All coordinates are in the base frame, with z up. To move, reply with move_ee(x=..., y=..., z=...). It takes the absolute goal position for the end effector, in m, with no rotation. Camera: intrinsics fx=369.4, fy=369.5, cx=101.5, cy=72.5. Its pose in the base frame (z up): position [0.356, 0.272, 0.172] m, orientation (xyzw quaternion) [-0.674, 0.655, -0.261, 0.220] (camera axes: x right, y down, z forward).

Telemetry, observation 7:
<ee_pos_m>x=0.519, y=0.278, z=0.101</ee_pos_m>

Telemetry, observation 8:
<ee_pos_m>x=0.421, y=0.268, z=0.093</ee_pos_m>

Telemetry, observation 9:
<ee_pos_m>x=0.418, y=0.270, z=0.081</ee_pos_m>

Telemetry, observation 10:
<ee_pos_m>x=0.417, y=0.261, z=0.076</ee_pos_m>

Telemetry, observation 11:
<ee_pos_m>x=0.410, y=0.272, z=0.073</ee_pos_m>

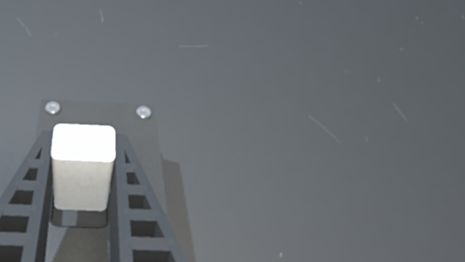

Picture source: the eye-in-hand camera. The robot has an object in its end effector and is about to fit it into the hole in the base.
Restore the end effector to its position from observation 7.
move_ee(x=0.519, y=0.278, z=0.101)
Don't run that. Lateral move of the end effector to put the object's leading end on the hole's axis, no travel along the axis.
move_ee(x=0.409, y=0.272, z=0.073)
